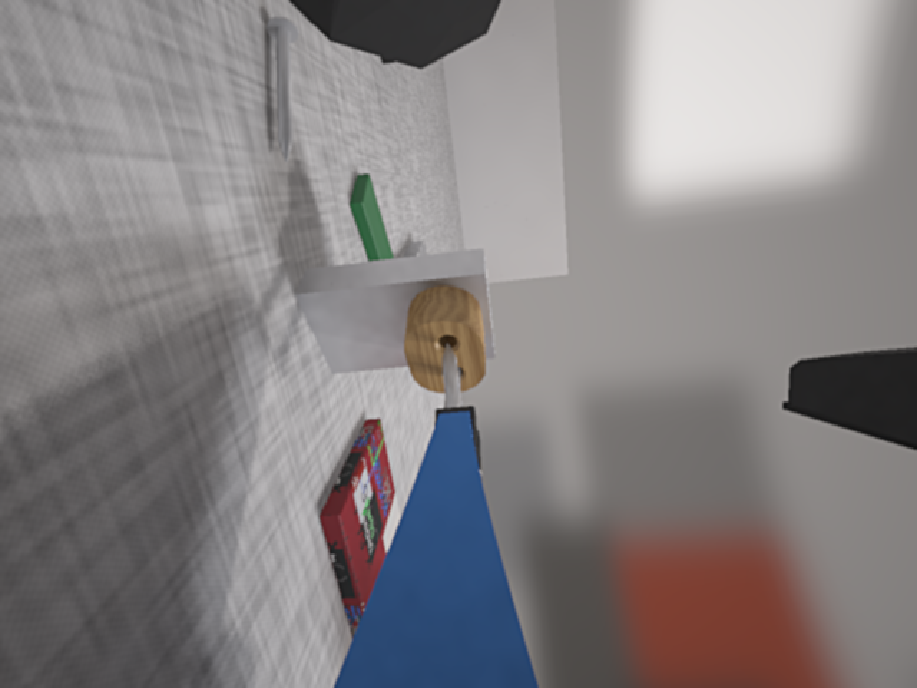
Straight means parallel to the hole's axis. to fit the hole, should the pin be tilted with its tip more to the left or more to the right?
right

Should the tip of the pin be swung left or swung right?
It should be swung right.

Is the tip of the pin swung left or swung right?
It's swung left.
